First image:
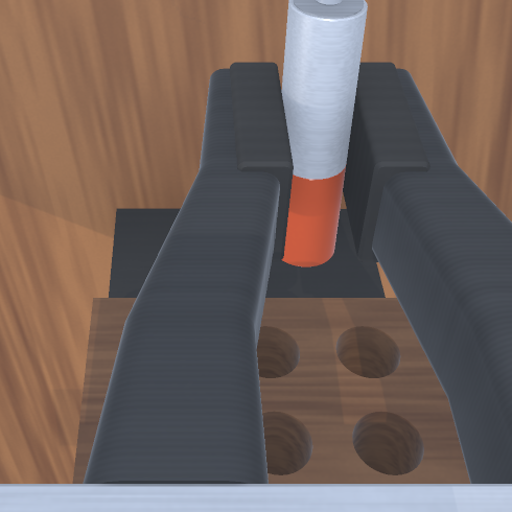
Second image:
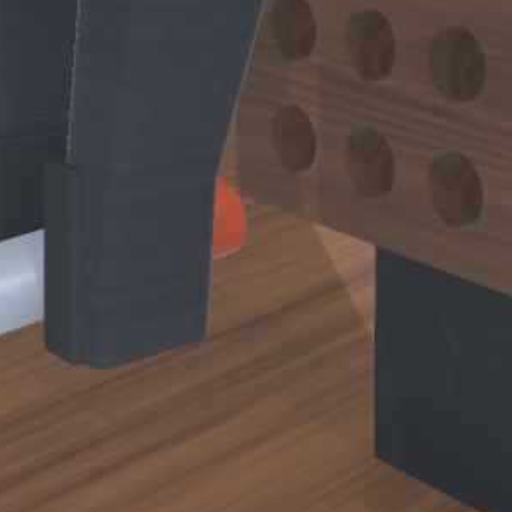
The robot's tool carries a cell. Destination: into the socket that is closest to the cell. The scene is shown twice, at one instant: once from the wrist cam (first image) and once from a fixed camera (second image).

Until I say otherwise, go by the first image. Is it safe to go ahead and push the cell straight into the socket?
No. Tilt the cell's tail end 3° to the near side, pivoting on its tip. Shift the cell 3.7 mm left and 4.6 mm to the near side. Then guide it straight in.
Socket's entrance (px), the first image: (268, 351)
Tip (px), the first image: (301, 246)
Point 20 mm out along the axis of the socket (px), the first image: (275, 271)
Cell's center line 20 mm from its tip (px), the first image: (312, 146)
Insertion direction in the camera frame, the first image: [0.00, 0.81, 0.59]
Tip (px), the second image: (225, 214)
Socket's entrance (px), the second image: (368, 162)
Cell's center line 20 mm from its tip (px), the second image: (93, 257)
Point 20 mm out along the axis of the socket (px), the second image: (256, 191)
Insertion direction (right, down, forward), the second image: [0.67, -0.11, 0.73]
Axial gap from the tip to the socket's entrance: 21.9 mm
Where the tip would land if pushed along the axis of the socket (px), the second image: (348, 181)
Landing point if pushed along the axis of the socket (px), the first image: (291, 333)
